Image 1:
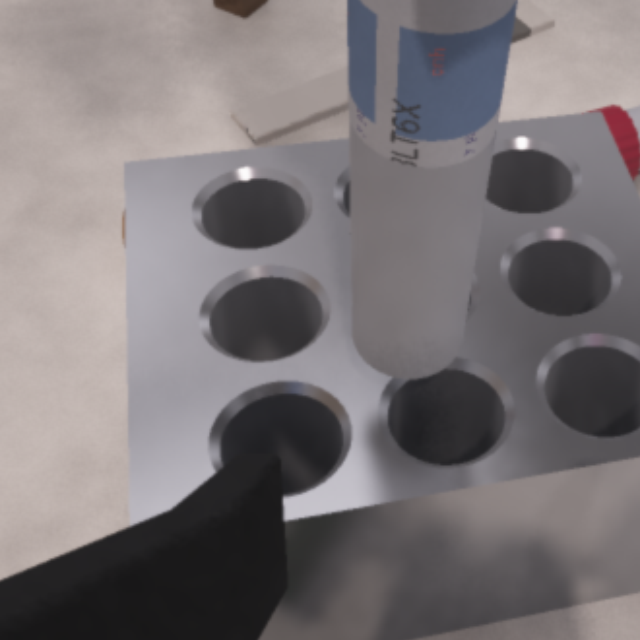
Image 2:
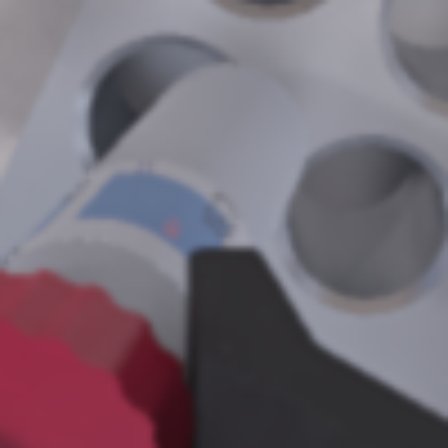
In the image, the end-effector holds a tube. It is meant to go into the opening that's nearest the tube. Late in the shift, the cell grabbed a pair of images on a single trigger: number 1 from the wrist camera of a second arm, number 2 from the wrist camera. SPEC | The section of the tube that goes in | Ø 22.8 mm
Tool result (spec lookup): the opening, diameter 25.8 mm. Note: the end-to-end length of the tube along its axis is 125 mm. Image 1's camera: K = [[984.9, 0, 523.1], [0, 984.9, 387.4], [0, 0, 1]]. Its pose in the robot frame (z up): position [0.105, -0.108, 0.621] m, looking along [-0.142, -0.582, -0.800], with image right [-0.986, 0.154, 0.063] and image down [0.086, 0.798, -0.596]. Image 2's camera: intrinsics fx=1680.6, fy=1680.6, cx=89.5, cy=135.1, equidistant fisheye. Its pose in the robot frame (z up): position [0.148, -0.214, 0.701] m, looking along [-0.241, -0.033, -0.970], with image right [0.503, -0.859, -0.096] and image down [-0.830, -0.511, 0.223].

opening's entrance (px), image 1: (446, 410)
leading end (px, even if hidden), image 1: (407, 334)
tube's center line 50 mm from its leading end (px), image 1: (420, 165)
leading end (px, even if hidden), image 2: (230, 139)
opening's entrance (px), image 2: (167, 128)
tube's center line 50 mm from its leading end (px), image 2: (168, 231)
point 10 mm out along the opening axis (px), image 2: (163, 142)
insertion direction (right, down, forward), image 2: [0.10, -0.22, 0.97]
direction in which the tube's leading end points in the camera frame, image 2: [0.22, -0.21, 0.95]
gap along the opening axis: 17.8 mm
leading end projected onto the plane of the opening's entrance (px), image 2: (231, 113)
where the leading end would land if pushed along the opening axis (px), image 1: (410, 385)

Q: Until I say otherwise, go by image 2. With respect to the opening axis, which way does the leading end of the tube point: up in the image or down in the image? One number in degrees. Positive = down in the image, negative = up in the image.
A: 0

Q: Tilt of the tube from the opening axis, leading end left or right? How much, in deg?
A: right, 7°

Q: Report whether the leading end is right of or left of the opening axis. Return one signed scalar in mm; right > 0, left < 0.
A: 10.1

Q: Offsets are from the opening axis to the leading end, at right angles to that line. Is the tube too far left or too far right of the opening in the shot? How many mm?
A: Right, 10.1 mm

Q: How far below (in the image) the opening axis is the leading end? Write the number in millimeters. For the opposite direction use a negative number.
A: -2.5
